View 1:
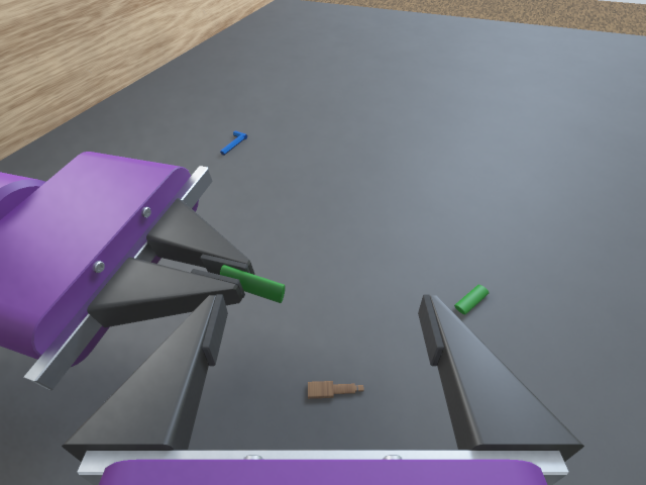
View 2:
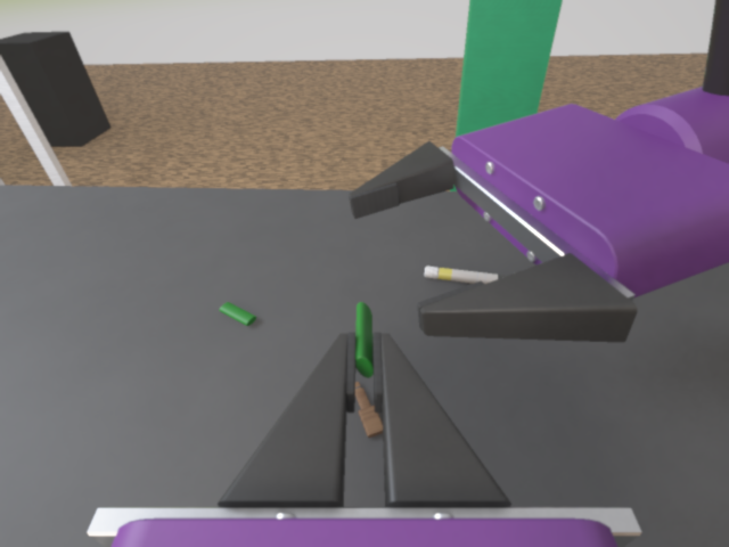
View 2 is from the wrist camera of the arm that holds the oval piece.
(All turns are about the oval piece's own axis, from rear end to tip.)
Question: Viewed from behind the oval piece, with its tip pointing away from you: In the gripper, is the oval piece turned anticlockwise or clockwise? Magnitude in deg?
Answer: anticlockwise, 19 degrees
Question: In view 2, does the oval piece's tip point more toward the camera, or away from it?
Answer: away
